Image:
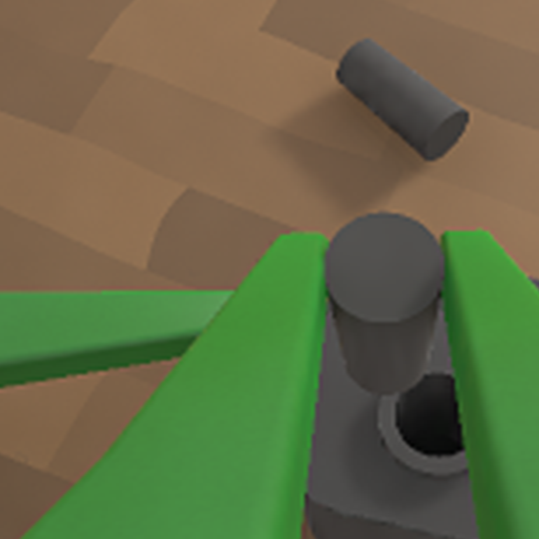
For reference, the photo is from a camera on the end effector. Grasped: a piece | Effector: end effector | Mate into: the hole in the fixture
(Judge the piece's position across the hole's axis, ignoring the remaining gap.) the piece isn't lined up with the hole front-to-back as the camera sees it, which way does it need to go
forward, toward the camera
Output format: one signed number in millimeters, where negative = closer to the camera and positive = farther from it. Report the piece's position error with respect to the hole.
3
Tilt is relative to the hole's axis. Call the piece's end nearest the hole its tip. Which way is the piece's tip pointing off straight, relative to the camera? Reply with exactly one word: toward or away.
away
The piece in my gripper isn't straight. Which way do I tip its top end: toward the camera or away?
Away from the camera.
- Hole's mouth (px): (438,414)
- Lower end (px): (386,353)
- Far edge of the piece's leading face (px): (388,313)
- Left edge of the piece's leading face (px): (342,351)
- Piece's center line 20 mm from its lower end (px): (384,301)
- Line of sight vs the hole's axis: 20 degrees
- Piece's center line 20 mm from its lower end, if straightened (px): (385,294)
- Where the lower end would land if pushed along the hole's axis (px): (387,396)
